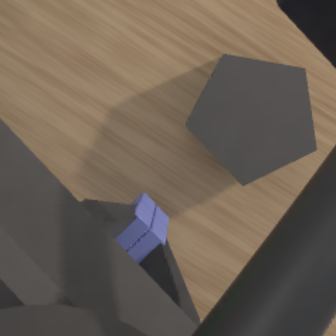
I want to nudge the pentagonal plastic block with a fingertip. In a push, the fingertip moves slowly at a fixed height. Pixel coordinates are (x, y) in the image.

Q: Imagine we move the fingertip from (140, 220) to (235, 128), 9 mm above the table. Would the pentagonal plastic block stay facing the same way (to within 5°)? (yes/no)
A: yes
